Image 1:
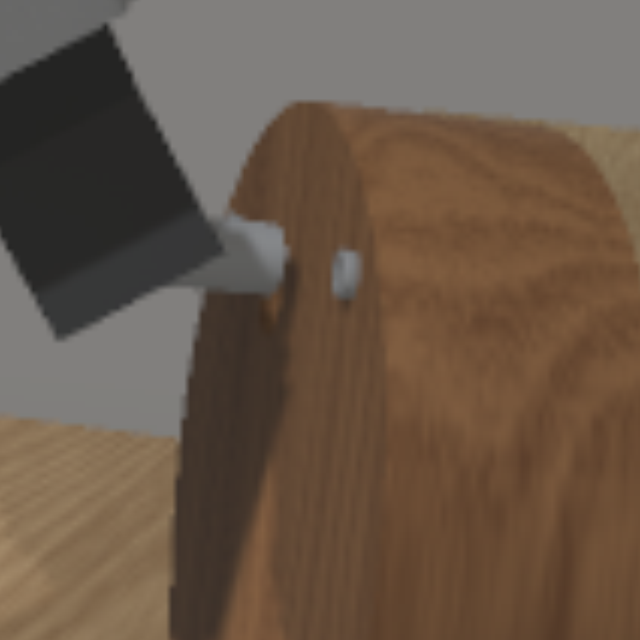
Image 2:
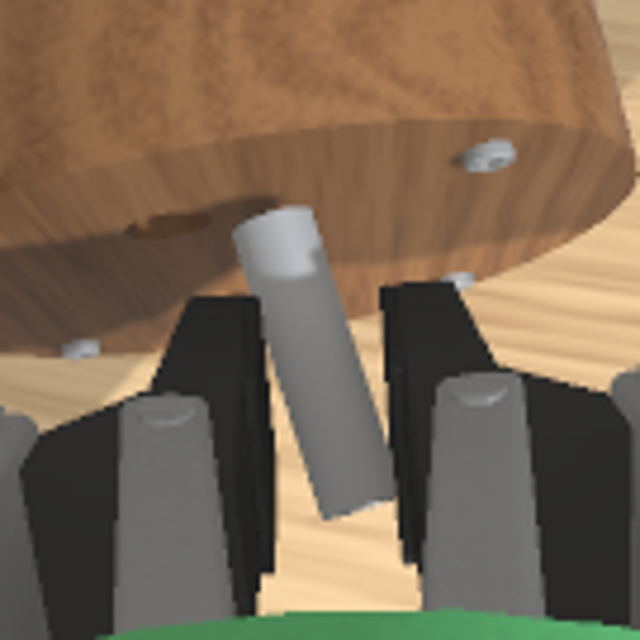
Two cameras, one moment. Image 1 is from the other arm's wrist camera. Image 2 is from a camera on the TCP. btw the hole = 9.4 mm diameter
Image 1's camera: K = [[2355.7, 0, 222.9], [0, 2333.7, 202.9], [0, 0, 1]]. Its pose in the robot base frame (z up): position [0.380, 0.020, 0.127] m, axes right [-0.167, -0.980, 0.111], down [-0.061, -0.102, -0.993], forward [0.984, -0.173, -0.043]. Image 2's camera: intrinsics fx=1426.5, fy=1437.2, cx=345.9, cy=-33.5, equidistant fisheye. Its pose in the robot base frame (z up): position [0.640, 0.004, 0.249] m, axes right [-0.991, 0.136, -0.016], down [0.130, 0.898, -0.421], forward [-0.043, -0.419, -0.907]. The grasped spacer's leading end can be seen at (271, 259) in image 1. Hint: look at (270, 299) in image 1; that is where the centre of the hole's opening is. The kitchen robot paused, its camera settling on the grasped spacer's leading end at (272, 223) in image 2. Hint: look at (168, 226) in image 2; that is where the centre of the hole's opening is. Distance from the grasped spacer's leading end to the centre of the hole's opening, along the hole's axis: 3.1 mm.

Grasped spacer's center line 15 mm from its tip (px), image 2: (317, 364)
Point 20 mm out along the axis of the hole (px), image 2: (198, 414)
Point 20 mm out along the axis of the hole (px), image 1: (106, 283)
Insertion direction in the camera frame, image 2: [-0.19, -0.89, 0.42]
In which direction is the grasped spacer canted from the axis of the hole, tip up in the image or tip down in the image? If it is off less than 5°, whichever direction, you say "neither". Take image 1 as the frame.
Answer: neither
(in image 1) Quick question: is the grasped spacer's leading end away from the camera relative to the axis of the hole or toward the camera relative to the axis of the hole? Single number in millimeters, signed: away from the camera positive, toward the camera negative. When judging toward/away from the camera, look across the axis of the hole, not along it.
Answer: -11.3
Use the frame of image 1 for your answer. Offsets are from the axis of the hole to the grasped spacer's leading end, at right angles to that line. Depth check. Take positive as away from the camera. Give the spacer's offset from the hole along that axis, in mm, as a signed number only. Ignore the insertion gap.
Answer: -11.3
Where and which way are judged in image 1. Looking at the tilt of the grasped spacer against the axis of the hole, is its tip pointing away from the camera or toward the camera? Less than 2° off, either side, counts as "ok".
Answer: Away
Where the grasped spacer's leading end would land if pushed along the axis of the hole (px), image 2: (266, 193)
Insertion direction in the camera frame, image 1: [0.97, 0.10, 0.22]
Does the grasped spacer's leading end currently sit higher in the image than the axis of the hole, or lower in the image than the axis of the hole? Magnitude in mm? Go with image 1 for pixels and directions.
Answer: 4.7 mm higher
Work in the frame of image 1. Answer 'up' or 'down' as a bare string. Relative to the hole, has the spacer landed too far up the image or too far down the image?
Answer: up
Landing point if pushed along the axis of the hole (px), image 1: (298, 261)
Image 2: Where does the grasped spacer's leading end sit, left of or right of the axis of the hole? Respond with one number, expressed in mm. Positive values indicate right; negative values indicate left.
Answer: 10.6
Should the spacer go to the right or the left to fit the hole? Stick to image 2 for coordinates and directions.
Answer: It should go to the left.
